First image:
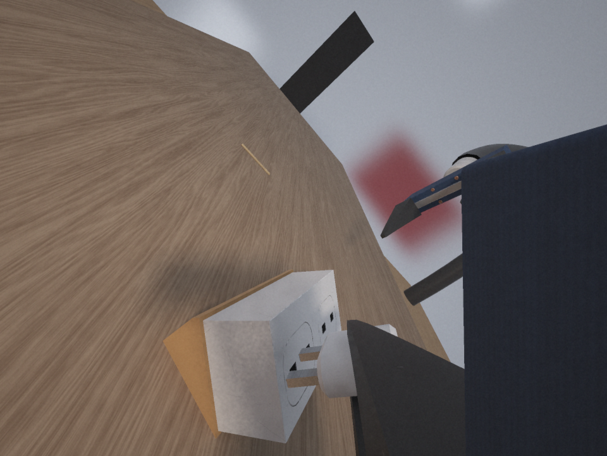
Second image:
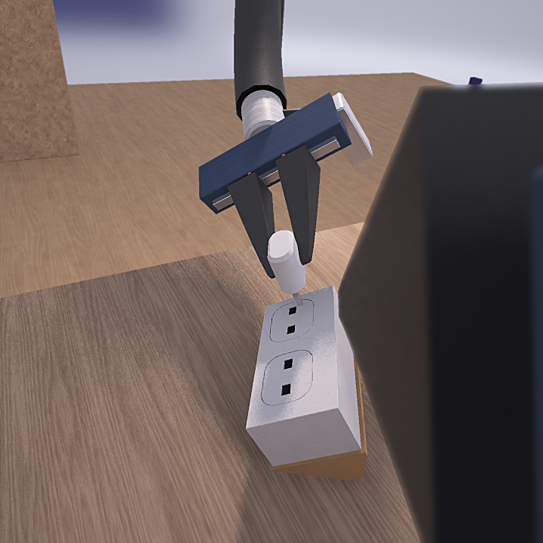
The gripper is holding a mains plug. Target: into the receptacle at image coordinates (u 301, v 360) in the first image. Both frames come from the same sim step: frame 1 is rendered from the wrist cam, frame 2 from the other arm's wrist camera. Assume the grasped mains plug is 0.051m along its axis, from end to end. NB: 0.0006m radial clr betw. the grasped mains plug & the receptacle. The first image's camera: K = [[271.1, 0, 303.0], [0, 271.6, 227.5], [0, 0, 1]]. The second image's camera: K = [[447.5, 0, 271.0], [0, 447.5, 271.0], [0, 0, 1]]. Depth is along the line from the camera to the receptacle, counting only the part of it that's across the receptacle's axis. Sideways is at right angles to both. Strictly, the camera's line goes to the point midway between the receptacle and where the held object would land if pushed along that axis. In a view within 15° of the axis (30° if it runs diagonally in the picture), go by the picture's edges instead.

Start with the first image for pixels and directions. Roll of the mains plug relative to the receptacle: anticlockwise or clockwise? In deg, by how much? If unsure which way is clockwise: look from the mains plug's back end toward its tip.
0°

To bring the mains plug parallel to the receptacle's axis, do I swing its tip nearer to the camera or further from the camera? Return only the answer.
Further

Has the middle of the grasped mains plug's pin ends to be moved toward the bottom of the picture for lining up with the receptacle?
No

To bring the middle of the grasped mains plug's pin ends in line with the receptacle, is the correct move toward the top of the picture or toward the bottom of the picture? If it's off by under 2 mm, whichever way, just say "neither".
Up

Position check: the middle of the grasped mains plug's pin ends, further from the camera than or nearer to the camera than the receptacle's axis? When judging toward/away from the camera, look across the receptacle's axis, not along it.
Nearer

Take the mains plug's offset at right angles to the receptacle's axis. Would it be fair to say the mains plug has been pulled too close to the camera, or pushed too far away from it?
pulled

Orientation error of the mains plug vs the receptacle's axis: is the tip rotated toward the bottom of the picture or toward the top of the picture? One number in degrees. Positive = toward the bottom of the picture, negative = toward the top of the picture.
9

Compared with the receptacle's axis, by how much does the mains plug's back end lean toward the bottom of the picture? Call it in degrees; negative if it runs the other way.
-9

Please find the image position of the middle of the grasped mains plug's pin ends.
(294, 366)

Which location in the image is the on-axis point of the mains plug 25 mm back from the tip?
(345, 360)

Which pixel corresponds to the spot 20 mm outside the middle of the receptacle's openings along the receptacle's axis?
(335, 362)

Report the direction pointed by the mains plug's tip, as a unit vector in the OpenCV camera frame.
[-0.94, 0.23, 0.24]

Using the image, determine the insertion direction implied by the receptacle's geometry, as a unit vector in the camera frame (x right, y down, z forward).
[-0.92, 0.12, 0.36]

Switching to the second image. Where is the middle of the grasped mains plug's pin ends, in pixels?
(300, 293)

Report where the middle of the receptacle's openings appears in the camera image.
(291, 319)

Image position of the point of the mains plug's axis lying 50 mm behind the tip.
(279, 244)

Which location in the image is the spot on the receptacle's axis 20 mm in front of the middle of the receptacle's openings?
(280, 299)

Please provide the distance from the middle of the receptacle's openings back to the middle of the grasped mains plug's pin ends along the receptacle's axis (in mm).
6 mm

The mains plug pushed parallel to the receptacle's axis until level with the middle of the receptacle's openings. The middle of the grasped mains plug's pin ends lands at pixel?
(303, 299)

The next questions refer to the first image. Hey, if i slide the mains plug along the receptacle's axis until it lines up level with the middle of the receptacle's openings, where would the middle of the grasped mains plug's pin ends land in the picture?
(283, 365)
